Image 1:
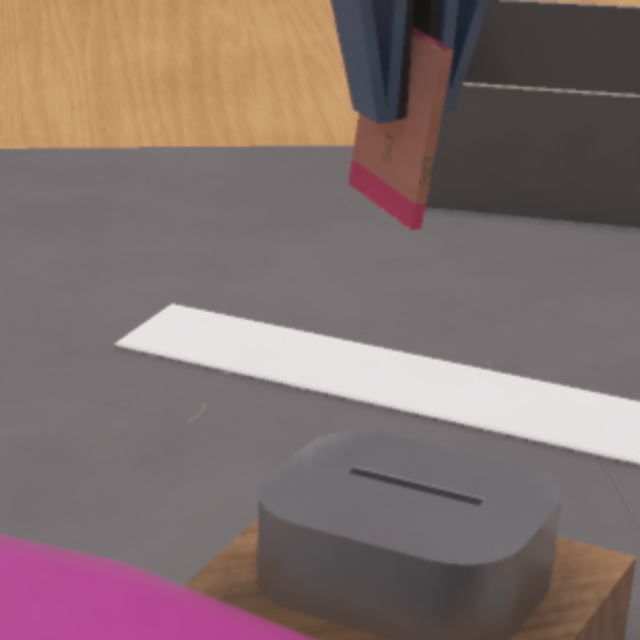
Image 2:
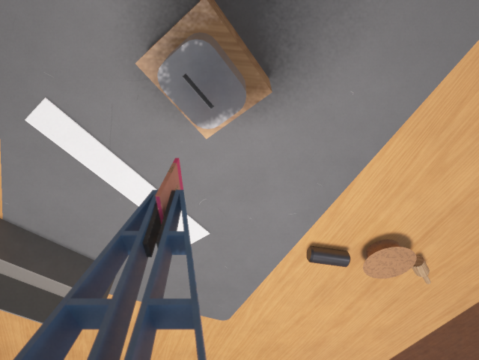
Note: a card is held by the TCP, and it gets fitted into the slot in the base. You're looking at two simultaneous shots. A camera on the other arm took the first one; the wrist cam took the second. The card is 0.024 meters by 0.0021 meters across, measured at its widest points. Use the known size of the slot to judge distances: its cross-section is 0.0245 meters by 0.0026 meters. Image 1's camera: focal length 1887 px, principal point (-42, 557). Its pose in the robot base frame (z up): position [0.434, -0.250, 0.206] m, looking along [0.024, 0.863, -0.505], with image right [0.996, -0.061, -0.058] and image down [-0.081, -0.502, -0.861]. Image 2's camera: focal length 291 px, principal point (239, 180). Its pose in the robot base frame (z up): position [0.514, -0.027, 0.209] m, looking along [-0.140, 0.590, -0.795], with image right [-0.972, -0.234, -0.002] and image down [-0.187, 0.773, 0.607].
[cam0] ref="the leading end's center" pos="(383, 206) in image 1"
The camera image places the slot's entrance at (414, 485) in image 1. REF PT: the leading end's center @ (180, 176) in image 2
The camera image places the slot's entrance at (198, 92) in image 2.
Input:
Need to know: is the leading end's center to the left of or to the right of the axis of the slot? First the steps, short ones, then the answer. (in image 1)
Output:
Leading end at (383, 206), slot at (414, 485)
Gap along the axis ≈ 39.6 mm
Pushed straight in, it lands at (372, 404)
Its miss has a component of 48.0 px to the left
Scale that way ≈ 5.57 px/mm
Offset = 48.0 / 5.57 = 8.6 mm
Answer: left
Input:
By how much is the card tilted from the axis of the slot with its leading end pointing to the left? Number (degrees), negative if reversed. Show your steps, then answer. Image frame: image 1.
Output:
Leading end at (383, 206)
10 mm back along its center line: (392, 153)
If it were straight, that would be at (386, 153)
The difference has a component of 5.5 px to the right
At about 5.74 px/mm, that's 5.5 / 5.74 = 1.0 mm
Its back end leans asin(1.0 / 10) = 6° that way, so its leading end points to the left
Answer: 6
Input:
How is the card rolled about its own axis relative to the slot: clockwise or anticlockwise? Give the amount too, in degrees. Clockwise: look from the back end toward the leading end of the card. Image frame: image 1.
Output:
37° clockwise
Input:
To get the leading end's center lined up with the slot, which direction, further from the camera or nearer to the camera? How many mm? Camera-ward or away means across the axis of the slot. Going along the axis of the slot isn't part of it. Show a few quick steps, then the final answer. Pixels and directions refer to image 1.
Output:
Image 1: leading end at (383, 206), slot at (414, 485)
Image 2: leading end at (180, 176), slot at (198, 92)
Let g be the gap along the axis, d the offset away from image 1's camera, and s the offset to the right in image 1
s ≈ -8.6 mm
In image 1 it looks 49.9 mm out along the axis: 0.88 g + 0.47 d + 0.01 s = 49.9
In image 2 it looks 45.2 mm out along the axis: 0.37 g + 0.92 d - 0.14 s = 45.2
Solving: g = 39.8 mm, d = 31.8 mm
Answer: 31.8 mm nearer
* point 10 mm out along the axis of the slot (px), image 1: (418, 434)
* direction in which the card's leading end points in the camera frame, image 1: [-0.04, 0.86, 0.52]
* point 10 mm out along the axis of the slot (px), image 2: (196, 98)
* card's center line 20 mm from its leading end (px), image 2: (169, 200)
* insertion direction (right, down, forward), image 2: [0.00, -0.61, 0.79]
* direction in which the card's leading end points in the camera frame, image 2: [0.09, -0.57, 0.81]
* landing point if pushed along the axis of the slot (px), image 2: (190, 140)
